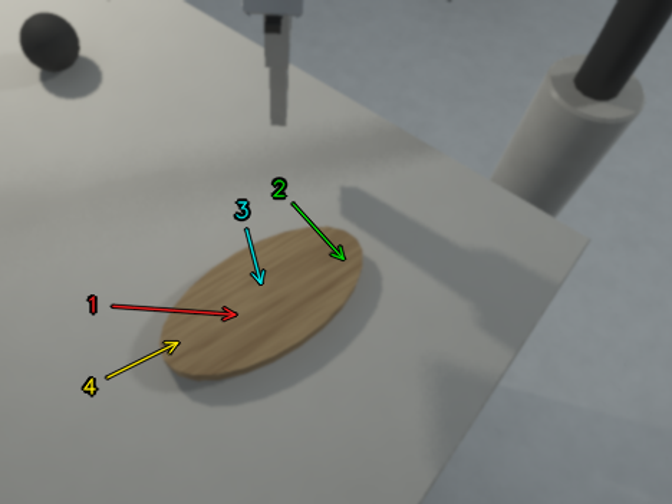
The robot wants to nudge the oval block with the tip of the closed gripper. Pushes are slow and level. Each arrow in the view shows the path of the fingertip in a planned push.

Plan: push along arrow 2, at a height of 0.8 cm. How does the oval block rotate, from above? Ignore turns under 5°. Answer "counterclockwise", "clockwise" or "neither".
clockwise
